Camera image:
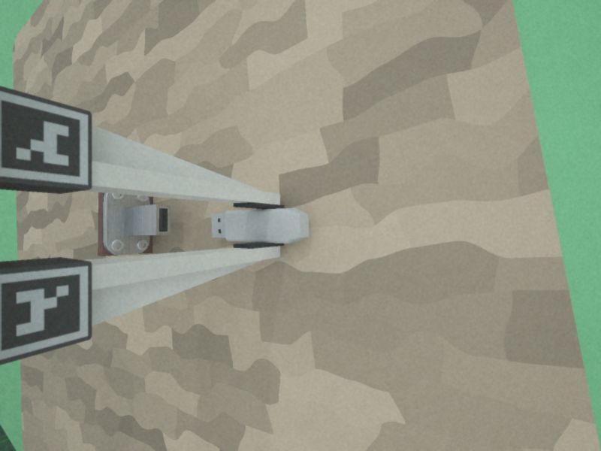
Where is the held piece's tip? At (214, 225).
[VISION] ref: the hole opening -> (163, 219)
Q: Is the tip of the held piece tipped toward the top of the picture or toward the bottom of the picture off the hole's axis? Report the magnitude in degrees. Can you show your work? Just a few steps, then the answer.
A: Tip at (214, 225)
50 mm back along its center line: (299, 225)
If it were straight, that would be at (300, 222)
The difference has a component of 2.9 px toward the bottom of the picture
At about 2.46 px/mm, that's 2.9 / 2.46 = 1.2 mm
Its rear end leans asin(1.2 / 50) = 1° that way, so its tip points toward the top of the picture
=> up, 1°
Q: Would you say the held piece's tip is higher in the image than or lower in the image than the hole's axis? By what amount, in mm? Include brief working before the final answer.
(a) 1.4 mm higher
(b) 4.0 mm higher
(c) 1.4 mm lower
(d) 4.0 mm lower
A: Tip at (214, 225), hole at (163, 219)
Gap along the axis ≈ 28.6 mm
Pushed straight in, it lands at (178, 226)
Its miss has a component of 7.5 px toward the bottom of the picture
Scale that way ≈ 1.88 px/mm
Offset = 7.5 / 1.88 = 4.0 mm
=> d
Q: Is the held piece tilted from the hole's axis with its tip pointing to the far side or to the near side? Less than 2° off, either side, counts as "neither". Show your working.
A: If it were straight, the held piece would be seen about 42° from end-on
It's seen about 41° from end-on
Its rear end leans 42 - 41 = 1° to the near side, so its tip points to the far side
=> neither
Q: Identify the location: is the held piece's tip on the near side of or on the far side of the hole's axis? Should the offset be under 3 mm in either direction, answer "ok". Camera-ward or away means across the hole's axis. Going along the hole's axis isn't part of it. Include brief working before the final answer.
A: Tip at (214, 225), hole at (163, 219)
Gap along the axis ≈ 28.6 mm
Pushed straight in, it lands at (178, 226)
Its miss has a component of 14.3 px to the far side
Scale that way ≈ 1.67 px/mm
Offset = 14.3 / 1.67 = 8.6 mm
=> far side
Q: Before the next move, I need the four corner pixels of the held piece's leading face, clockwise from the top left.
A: (210, 213), (217, 213), (219, 237), (211, 238)
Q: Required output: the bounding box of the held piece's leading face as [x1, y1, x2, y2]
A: [210, 213, 219, 238]
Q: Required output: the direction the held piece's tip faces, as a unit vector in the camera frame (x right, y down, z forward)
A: [-0.84, 0.00, 0.54]
